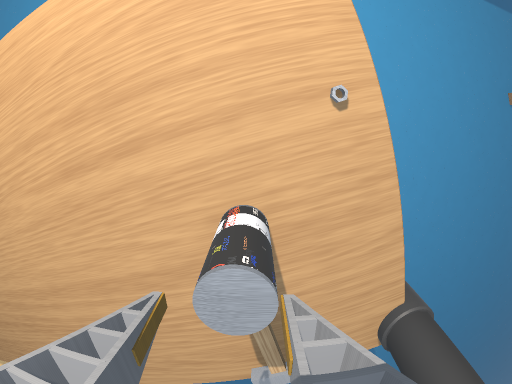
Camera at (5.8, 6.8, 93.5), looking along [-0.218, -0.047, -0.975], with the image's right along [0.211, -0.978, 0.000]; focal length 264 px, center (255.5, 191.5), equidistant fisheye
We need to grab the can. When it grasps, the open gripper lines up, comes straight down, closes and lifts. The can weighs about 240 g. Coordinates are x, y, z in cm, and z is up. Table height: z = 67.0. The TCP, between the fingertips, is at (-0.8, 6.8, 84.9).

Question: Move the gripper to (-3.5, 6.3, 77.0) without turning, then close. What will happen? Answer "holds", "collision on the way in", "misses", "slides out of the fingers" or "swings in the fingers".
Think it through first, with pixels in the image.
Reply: Open fingertips: (203, 266) and (269, 266)
Their height above the table: 10.0 cm
Way in: a finger hits the can at (273, 288).
Answer: collision on the way in

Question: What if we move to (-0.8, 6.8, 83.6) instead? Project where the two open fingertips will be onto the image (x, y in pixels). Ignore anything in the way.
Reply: (174, 284) and (278, 285)

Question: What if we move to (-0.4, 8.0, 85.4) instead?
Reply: (135, 292) and (253, 298)
